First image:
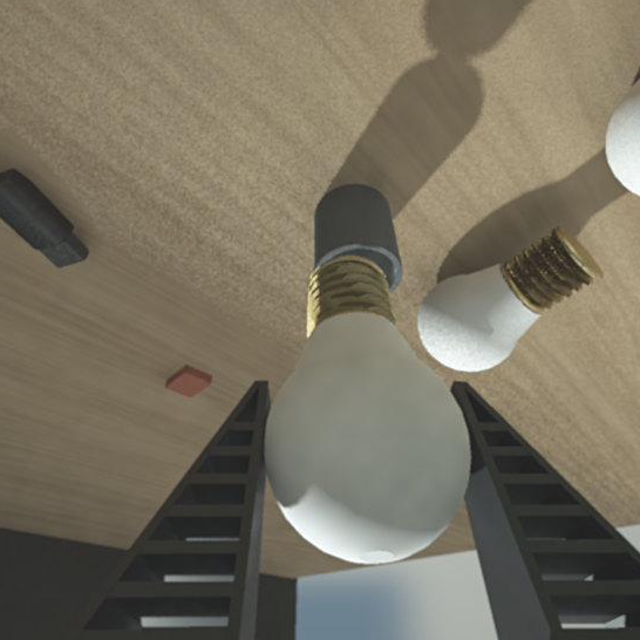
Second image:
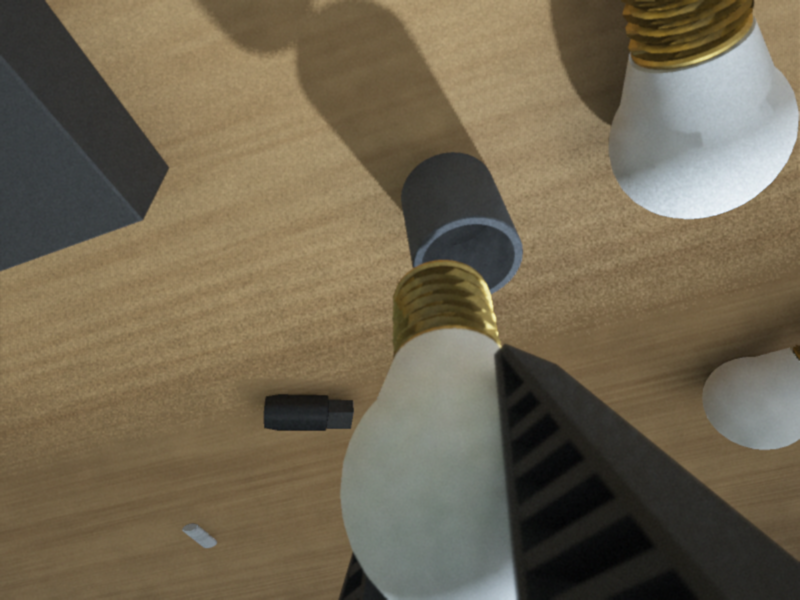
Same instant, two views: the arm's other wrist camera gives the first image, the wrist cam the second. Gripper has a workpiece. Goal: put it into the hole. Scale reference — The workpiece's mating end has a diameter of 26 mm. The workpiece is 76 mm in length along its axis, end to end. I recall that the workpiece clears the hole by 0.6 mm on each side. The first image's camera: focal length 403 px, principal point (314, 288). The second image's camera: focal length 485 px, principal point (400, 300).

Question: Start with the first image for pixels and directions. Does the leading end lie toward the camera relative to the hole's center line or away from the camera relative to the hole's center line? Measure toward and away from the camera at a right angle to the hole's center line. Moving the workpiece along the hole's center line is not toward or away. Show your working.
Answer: The first image: leading end at (347, 285), hole at (358, 277)
The second image: leading end at (440, 296), hole at (468, 263)
Let g be the gap along the axis, d the offset away from the first image's camera, and s the offset to the right in the first image
s ≈ -3.9 mm
In the first image it looks 2.3 mm out along the axis: 0.71 g + 0.7 d + 0.01 s = 2.3
In the second image it looks -9.5 mm across the axis (right is positive): 0.78 d + 0.62 s = -9.5
Solving: g = 12.2 mm, d = -9.1 mm
Final answer: Toward

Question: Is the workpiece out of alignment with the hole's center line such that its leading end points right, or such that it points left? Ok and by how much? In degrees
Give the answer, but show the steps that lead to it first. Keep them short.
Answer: Leading end at (347, 285)
50 mm back along its center line: (362, 426)
If it were straight, that would be at (357, 436)
The difference has a component of 5.5 px right
At about 4.29 px/mm, that's 5.5 / 4.29 = 1.3 mm
Its back end leans asin(1.3 / 50) = 1° that way, so its leading end points left
Final answer: Left, 1°

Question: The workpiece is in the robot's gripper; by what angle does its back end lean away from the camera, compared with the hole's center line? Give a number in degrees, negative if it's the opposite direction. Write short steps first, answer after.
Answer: If it were straight, the workpiece would be seen about 46° from end-on
It's seen about 40° from end-on
Its back end leans 46 - 40 = 6° toward the camera, so its leading end points away from the camera
Final answer: -6
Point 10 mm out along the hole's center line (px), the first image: (360, 297)
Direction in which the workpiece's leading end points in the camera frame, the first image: [-0.01, -0.65, 0.76]
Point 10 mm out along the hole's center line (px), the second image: (475, 286)
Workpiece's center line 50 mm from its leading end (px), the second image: (459, 465)
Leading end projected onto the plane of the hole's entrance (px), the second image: (434, 266)
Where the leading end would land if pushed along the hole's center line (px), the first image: (345, 259)

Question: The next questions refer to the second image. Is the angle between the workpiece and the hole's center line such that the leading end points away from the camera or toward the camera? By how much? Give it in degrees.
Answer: Away, 5°

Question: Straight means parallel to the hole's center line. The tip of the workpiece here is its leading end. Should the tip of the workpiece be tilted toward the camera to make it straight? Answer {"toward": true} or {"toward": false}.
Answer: {"toward": true}
